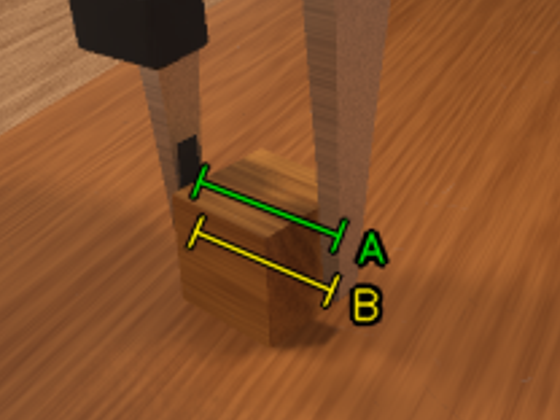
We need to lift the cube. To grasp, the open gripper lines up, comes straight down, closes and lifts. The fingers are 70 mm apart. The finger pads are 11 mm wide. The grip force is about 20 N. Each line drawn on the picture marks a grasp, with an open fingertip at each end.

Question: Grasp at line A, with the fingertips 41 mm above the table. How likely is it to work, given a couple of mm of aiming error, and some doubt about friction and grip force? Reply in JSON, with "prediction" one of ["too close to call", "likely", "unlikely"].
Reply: {"prediction": "likely"}
